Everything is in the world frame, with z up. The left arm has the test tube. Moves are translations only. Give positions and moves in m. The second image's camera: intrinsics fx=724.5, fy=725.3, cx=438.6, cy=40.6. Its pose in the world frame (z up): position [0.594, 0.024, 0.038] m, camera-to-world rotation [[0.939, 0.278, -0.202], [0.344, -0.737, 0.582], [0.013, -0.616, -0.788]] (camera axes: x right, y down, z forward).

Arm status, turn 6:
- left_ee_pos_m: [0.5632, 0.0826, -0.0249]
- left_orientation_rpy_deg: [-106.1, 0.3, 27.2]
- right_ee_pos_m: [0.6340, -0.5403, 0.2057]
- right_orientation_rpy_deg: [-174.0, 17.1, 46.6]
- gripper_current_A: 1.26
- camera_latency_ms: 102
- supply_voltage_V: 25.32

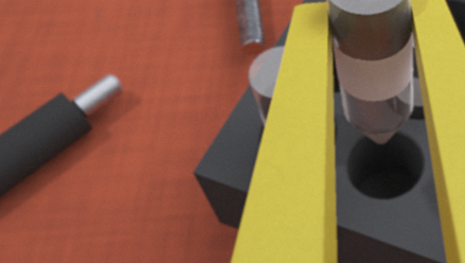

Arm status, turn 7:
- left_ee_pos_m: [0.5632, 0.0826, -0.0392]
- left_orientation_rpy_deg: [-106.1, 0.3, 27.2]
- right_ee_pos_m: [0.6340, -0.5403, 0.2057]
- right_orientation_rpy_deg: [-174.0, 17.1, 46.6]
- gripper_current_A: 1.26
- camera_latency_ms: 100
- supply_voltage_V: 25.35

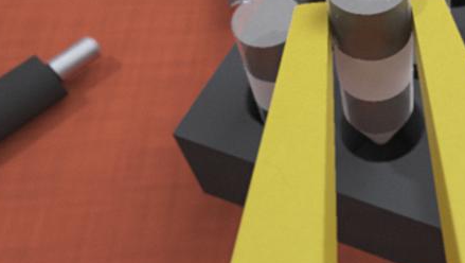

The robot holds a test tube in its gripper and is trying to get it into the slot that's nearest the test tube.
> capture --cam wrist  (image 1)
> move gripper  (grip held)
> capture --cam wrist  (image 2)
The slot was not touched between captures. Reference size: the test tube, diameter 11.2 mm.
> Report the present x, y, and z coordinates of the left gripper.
[0.5632, 0.0826, -0.0392]
